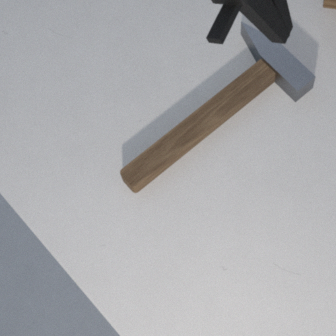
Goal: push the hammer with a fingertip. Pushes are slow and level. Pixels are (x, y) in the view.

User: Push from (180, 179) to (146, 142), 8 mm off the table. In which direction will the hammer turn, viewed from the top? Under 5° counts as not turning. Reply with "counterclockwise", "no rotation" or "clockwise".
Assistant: clockwise
